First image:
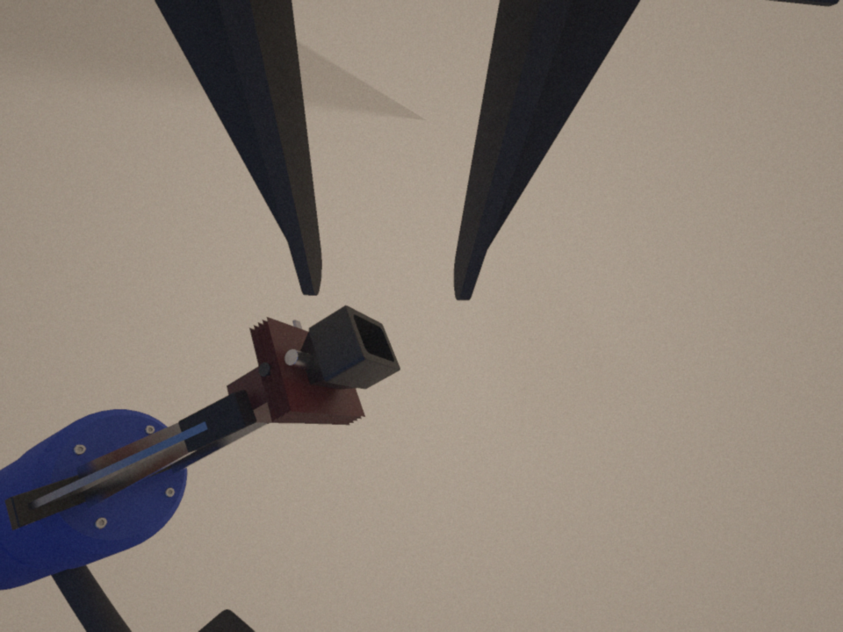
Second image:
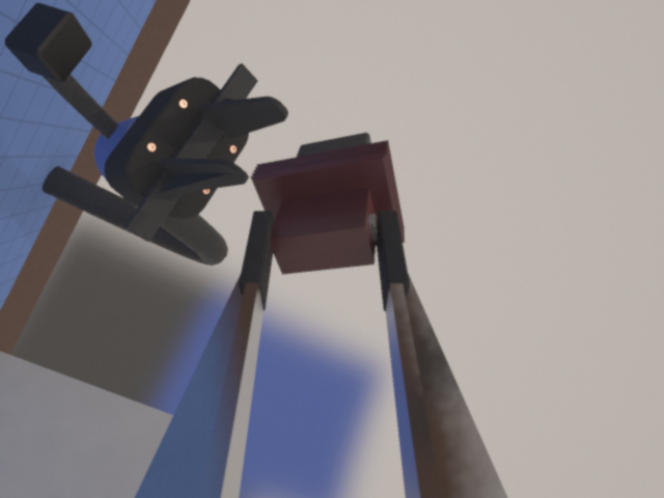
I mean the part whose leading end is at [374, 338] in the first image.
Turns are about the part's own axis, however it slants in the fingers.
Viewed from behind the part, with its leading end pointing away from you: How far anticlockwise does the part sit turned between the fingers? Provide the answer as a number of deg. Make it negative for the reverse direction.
15
